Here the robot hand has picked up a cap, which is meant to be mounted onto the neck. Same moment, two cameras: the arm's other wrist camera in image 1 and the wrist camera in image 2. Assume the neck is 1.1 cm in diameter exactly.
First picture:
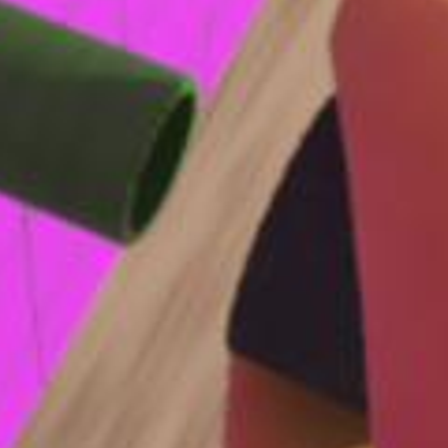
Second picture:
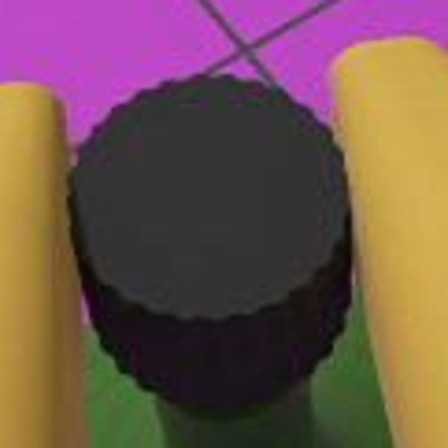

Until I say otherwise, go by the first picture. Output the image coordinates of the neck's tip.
[162, 162]

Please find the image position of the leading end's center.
[289, 217]

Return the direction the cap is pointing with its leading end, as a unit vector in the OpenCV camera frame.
[-0.89, -0.39, 0.22]

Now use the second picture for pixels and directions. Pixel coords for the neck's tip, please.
[225, 348]

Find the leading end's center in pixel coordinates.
[218, 288]

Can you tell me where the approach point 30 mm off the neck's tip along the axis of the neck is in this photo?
[183, 96]

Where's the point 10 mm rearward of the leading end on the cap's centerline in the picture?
[209, 208]

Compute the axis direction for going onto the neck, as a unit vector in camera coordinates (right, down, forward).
[0.13, 0.60, 0.79]

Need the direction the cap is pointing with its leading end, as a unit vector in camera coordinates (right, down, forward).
[0.11, 0.59, 0.80]

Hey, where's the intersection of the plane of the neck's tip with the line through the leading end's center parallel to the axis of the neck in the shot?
[228, 347]

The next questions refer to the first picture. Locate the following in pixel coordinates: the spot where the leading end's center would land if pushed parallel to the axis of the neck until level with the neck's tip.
[162, 165]

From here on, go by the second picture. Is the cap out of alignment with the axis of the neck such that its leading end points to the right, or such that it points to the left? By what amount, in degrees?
1 degree left
